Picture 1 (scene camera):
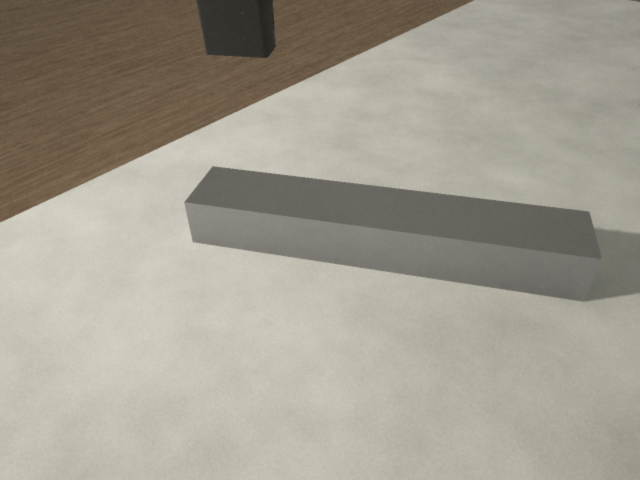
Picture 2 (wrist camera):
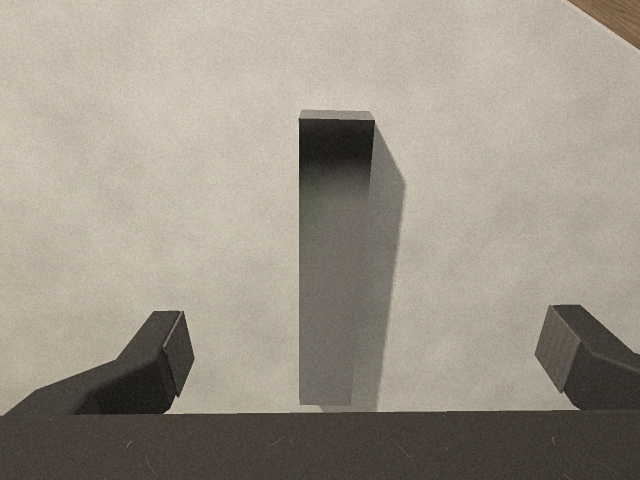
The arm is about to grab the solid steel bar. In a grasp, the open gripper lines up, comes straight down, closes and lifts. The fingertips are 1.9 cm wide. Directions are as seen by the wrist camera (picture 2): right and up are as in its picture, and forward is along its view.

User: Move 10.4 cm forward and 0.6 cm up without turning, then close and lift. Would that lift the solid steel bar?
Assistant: Yes

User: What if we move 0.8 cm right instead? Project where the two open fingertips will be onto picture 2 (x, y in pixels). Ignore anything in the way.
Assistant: (216, 335) and (568, 330)

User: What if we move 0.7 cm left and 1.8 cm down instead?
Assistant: (166, 396) and (517, 392)

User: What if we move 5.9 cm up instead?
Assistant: (189, 139) and (541, 131)
